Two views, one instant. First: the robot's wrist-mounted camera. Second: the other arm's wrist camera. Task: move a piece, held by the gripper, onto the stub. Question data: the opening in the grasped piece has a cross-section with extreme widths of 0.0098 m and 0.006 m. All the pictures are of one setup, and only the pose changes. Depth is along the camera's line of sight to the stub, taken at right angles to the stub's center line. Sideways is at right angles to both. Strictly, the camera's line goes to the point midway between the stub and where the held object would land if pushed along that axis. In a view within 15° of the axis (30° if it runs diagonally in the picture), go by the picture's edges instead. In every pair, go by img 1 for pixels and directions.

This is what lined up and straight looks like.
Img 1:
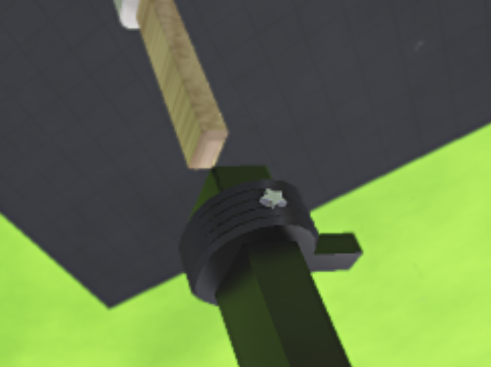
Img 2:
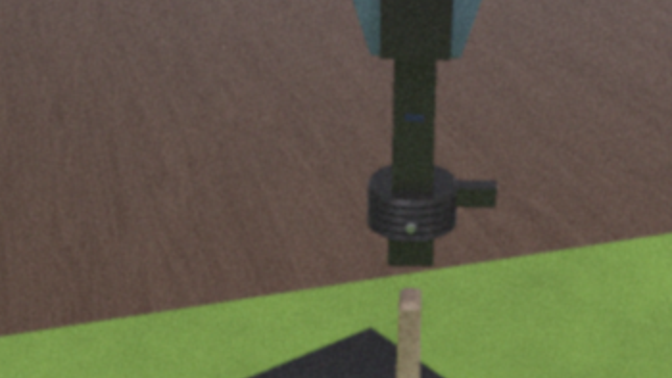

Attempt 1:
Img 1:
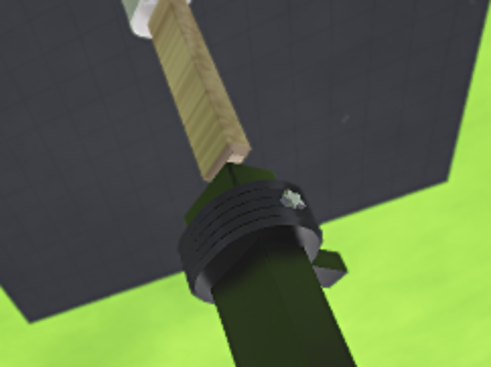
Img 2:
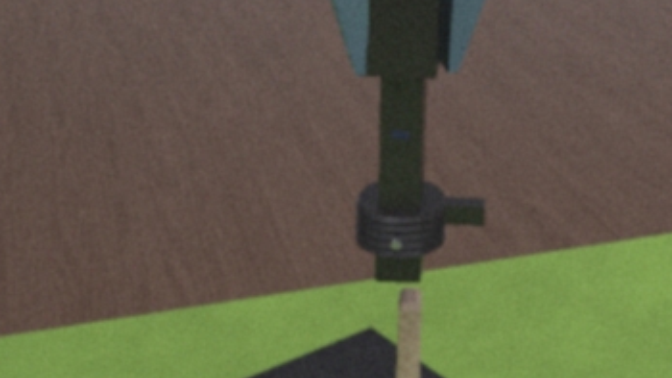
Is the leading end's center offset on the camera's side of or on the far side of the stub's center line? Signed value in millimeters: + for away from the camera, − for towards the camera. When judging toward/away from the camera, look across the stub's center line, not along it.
-2

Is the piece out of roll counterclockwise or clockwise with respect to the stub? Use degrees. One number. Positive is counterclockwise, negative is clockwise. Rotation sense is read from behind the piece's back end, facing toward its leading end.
-3

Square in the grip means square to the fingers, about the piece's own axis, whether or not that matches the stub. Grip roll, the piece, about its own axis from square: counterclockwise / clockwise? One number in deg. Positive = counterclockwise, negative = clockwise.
-16

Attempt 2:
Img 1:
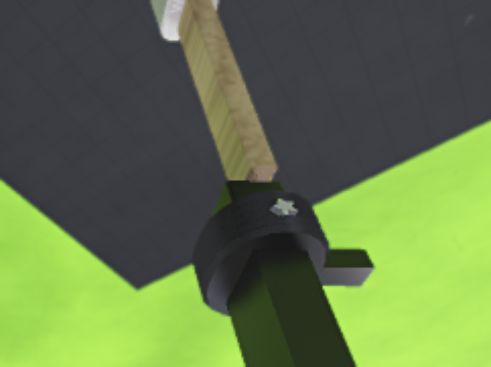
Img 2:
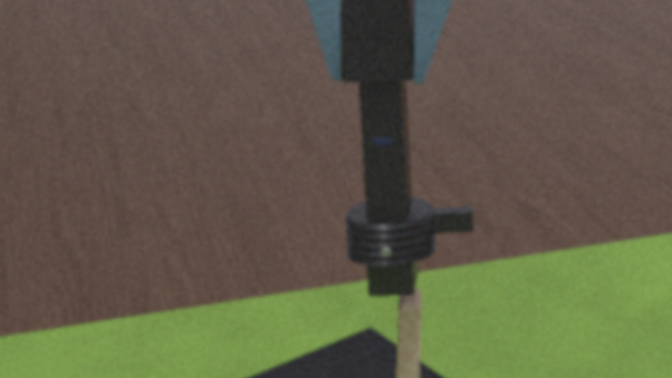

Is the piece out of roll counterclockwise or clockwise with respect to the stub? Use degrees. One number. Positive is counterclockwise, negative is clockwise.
-2

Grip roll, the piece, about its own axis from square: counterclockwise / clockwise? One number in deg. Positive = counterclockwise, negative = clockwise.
0

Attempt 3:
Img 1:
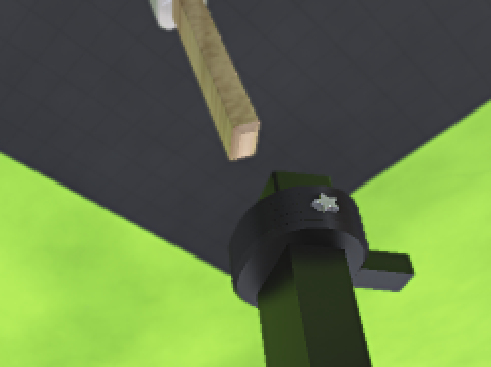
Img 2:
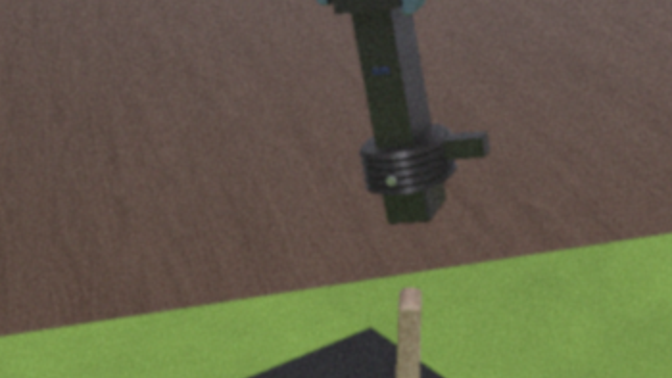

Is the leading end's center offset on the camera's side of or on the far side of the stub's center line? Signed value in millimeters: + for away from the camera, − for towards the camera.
-2

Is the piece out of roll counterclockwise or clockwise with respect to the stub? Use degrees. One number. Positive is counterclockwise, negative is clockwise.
-16

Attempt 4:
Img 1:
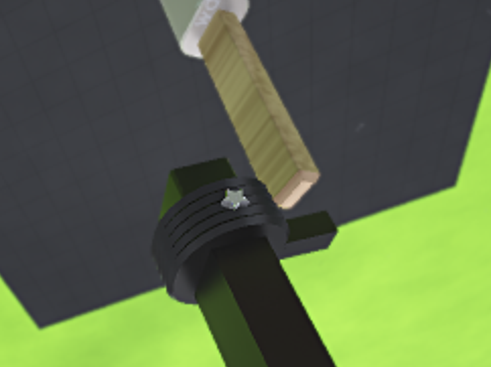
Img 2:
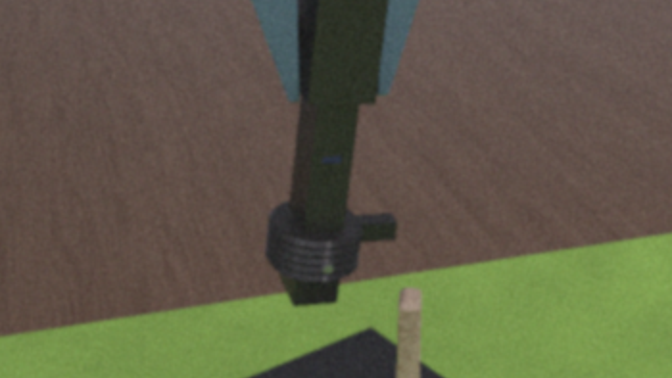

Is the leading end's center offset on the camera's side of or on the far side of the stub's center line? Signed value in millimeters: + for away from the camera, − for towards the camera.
-18

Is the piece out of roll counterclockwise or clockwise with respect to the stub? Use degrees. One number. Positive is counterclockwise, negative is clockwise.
21

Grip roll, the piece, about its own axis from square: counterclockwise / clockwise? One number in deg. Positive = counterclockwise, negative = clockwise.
7
